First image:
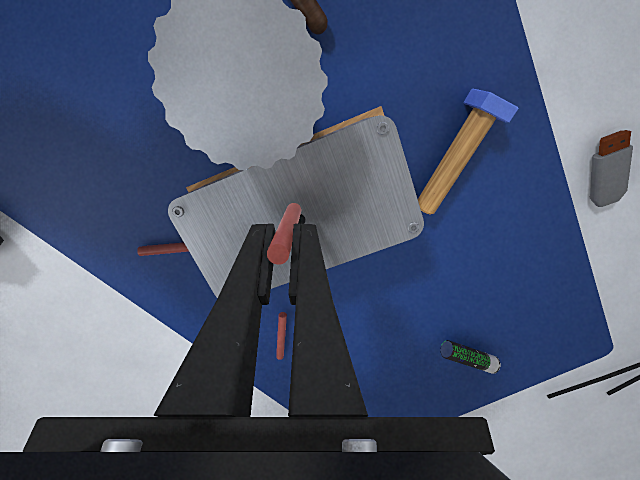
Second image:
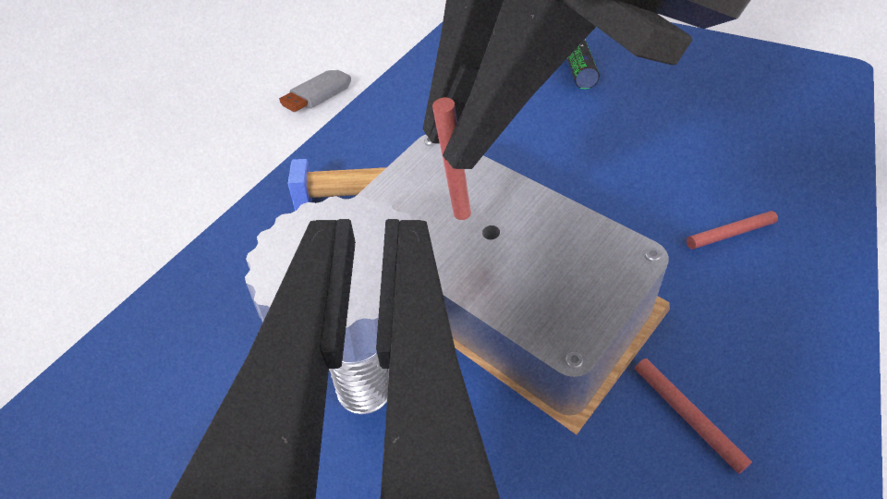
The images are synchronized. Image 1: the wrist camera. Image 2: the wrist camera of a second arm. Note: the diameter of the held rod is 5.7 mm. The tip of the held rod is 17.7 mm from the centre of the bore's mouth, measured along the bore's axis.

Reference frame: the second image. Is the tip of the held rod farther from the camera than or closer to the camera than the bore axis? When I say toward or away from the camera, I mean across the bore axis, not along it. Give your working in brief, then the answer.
The second image: tip at (462, 213), bore at (491, 232)
The first image: tip at (294, 210), bore at (298, 220)
Let g be the gap along the axis, d the offset away from the second image's camera, and s the offset to the right in the second image
s ≈ -8.5 mm
In the second image it looks 7.3 mm out along the axis: 0.6 g + 0.8 d + 0.03 s = 7.3
In the first image it looks -2.9 mm across the axis (right is positive): 0.99 d - 0.11 s = -2.9
Solving: g = 17.8 mm, d = -3.9 mm
Final answer: closer
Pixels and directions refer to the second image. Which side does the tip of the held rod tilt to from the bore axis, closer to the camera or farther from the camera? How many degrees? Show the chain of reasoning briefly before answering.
If it were straight, the held rod would be seen about 39° from end-on
It's seen about 39° from end-on
Its rear end leans 39 - 39 = 0°
Final answer: 0°
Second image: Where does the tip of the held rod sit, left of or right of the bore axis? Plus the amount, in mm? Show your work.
Tip at (462, 213), bore at (491, 232)
Gap along the axis ≈ 17.7 mm
Pushed straight in, it lands at (467, 244)
Its miss has a component of 24.6 px left
Scale that way ≈ 2.89 px/mm
Offset = 24.6 / 2.89 = 8.5 mm
Final answer: 8.5 mm left
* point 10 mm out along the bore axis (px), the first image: (296, 226)
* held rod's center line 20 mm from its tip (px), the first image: (288, 225)
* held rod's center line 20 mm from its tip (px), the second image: (454, 170)
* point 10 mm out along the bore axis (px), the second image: (489, 214)
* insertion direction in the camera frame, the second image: [0.14, 0.57, 0.81]
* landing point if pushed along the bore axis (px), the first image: (297, 199)
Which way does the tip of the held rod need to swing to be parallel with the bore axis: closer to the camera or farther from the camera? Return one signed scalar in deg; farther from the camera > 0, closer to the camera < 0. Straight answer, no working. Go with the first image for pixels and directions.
0
